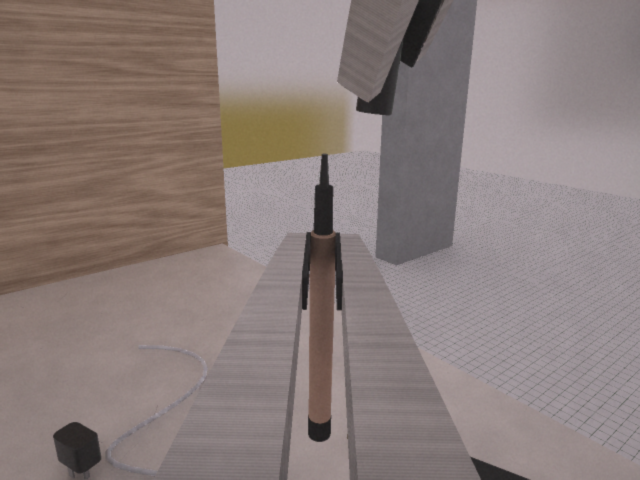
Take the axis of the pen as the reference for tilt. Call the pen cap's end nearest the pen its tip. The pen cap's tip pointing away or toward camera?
toward
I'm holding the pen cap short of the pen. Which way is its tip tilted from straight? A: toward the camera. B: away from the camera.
A
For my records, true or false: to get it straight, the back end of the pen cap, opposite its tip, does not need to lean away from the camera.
True
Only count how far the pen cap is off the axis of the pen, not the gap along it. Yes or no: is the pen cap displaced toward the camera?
Yes
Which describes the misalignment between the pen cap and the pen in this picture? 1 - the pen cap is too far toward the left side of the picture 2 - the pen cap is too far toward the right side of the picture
2
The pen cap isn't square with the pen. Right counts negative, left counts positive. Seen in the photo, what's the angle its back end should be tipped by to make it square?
5.3°
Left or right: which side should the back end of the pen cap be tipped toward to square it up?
Left
